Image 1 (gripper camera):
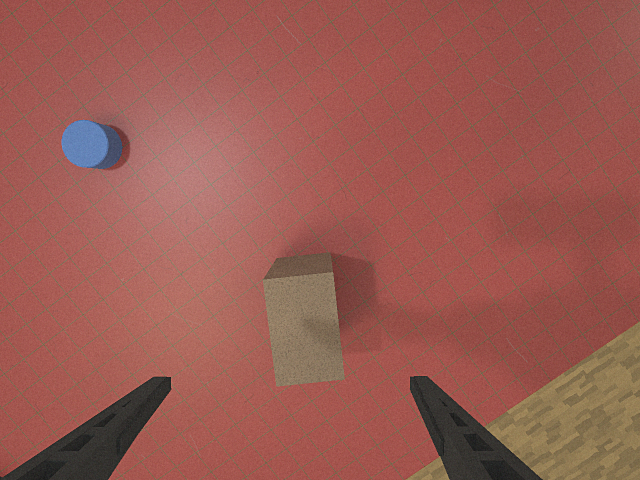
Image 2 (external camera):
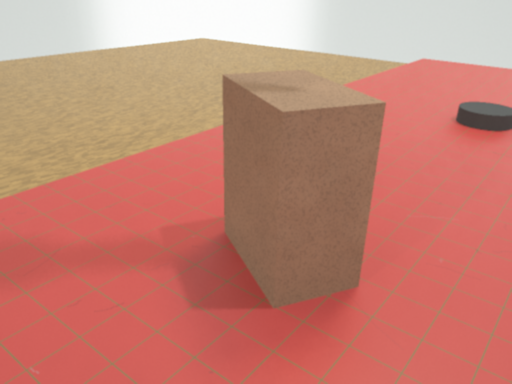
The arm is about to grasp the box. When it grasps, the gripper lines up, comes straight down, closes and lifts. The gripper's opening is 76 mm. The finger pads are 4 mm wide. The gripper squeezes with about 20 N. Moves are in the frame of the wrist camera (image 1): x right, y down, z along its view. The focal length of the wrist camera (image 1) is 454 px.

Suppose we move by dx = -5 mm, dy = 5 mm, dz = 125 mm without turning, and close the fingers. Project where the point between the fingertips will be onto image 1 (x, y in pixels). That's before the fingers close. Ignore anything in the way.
[296, 324]

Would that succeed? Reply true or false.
true

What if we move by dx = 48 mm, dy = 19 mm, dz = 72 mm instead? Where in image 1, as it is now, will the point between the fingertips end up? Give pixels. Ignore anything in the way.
[399, 375]

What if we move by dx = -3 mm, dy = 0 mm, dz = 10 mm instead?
[282, 374]

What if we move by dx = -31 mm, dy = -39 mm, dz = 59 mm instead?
[229, 255]

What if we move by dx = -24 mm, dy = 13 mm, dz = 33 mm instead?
[233, 389]

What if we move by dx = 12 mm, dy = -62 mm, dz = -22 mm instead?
[328, 181]

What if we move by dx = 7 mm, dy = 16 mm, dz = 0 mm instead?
[313, 433]

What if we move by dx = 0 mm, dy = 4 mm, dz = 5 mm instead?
[291, 389]

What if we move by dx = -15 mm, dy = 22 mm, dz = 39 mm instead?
[260, 406]
